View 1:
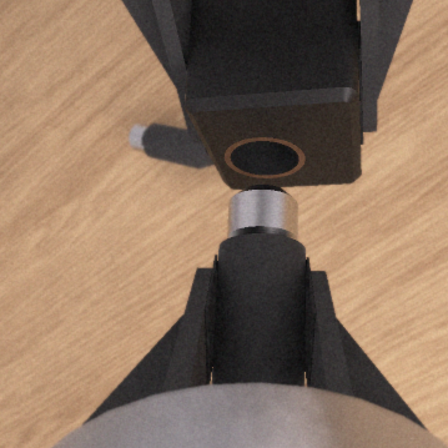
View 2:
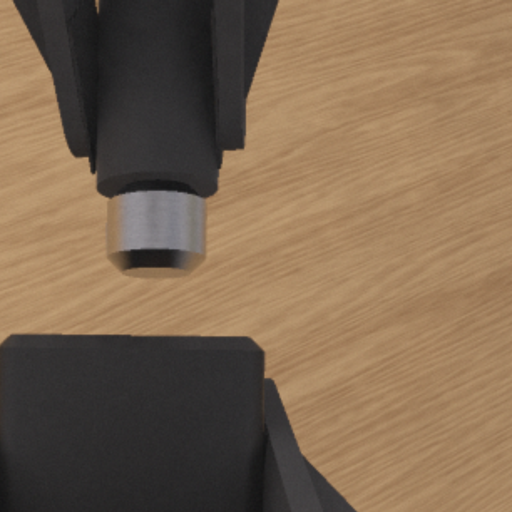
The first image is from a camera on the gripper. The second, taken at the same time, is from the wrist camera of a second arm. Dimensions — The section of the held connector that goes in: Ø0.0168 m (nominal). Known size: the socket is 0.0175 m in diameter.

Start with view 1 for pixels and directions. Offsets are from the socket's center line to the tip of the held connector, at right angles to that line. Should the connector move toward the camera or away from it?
away
